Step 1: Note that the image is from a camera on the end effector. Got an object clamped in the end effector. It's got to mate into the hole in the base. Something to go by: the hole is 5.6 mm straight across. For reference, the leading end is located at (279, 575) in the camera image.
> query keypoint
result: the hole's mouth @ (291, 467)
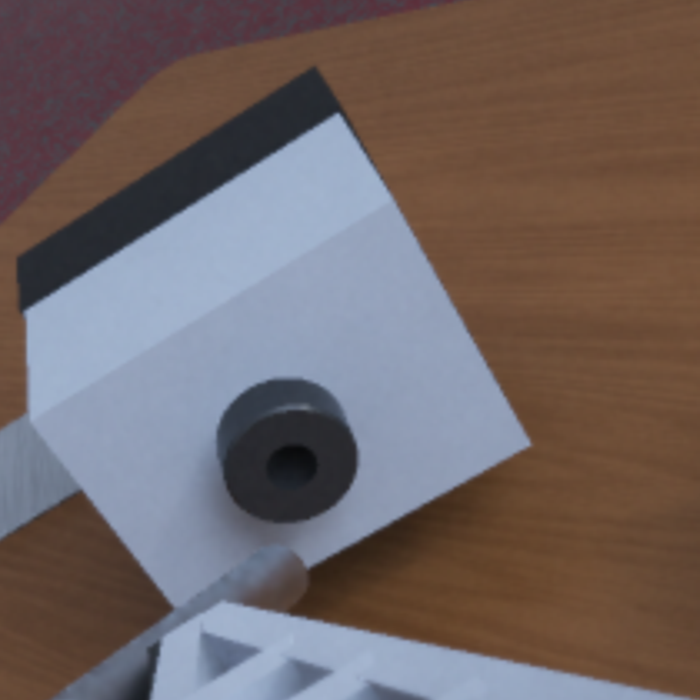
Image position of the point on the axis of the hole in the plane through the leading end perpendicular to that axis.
(358, 671)
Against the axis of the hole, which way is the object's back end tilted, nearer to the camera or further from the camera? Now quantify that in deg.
Nearer, 27°
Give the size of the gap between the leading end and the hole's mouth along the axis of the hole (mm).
35.7 mm
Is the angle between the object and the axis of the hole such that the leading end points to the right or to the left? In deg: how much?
Right, 19°
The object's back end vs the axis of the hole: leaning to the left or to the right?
Left
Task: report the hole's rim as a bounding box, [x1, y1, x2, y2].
[265, 444, 317, 489]
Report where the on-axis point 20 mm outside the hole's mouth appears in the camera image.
(325, 571)
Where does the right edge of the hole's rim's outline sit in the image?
(316, 459)
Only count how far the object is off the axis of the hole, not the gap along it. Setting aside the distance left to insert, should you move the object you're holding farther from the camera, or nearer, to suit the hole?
Farther
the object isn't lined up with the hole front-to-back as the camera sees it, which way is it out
forward, toward the camera
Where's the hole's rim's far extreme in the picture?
(297, 488)
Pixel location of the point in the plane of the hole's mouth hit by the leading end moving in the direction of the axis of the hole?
(224, 381)
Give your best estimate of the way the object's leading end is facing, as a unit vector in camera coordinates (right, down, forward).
[0.38, -0.21, 0.90]
